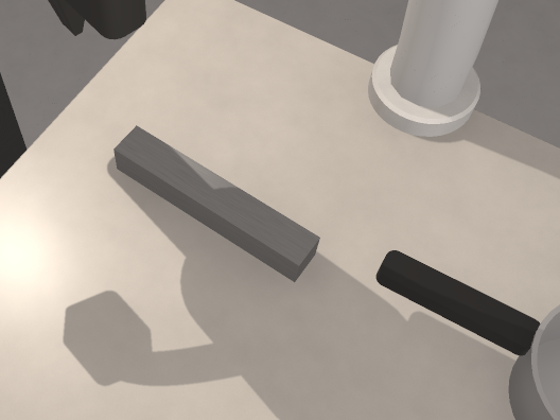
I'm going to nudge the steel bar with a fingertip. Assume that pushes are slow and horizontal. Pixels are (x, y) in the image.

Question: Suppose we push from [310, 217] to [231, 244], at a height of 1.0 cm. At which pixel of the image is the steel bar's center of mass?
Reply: [212, 201]

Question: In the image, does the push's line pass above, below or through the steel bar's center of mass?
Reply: Below it

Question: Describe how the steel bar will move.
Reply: It slides, and turns clockwise by about 25° (seen from above).
